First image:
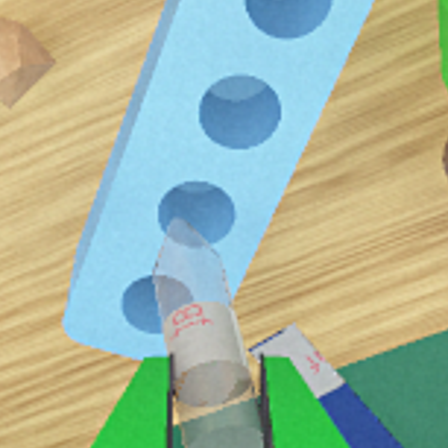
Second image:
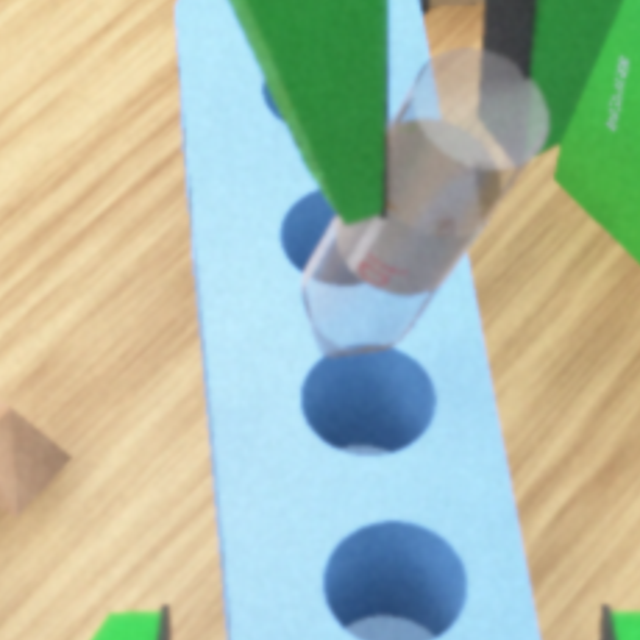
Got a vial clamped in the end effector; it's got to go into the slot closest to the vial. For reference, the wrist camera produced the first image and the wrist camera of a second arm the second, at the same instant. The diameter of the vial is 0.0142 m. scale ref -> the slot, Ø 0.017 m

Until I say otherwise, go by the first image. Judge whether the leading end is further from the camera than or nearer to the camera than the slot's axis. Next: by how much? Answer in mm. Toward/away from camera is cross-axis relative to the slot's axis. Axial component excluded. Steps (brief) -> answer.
The first image: leading end at x=178, y=223, slot at x=196, y=214
The second image: leading end at x=329, y=344, slot at x=368, y=398
Let g be the gap along the axis, d the offset away from the first image's camera, and s the offset to the right in the first image
s ≈ -3.9 mm
In the first image it looks 1.9 mm out along the axis: 0.52 g + 0.85 d + 0.01 s = 1.9
In the second image it looks 6.2 mm out along the axis: 0.56 g - 0.73 d + 0.4 s = 6.2
Solving: g = 9.4 mm, d = -3.4 mm
Final answer: nearer, 3.4 mm

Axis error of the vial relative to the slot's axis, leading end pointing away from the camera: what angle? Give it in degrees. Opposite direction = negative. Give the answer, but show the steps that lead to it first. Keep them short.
Leading end at x=178, y=223
50 mm back along its center line: x=222, y=430
If it were straight, that would be at x=173, y=384
The difference has a component of 53.5 px further from the camera
At about 4.47 px/mm, that's 53.5 / 4.47 = 12.0 mm
Its tail end leans asin(12.0 / 50) = 14° that way, so its leading end points nearer to the camera
Final answer: -14

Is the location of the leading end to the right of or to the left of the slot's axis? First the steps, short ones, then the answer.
Leading end at x=178, y=223, slot at x=196, y=214
Gap along the axis ≈ 9.4 mm
Pushed straight in, it lands at x=178, y=200
Its miss has a component of 17.9 px to the left
Scale that way ≈ 4.62 px/mm
Offset = 17.9 / 4.62 = 3.9 mm
Final answer: left

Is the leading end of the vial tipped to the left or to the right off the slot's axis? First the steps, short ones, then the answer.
Leading end at x=178, y=223
50 mm back along its center line: x=222, y=430
If it were straight, that would be at x=173, y=384
The difference has a component of 50.5 px to the right
At about 5.93 px/mm, that's 50.5 / 5.93 = 8.5 mm
Its tail end leans asin(8.5 / 50) = 10° that way, so its leading end points to the left
Final answer: left

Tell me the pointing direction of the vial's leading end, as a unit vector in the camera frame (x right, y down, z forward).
[-0.17, -0.70, 0.69]

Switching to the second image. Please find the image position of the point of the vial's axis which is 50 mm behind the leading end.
x=468, y=128

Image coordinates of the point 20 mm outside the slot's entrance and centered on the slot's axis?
x=374, y=302

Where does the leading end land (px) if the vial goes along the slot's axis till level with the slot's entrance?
x=327, y=388
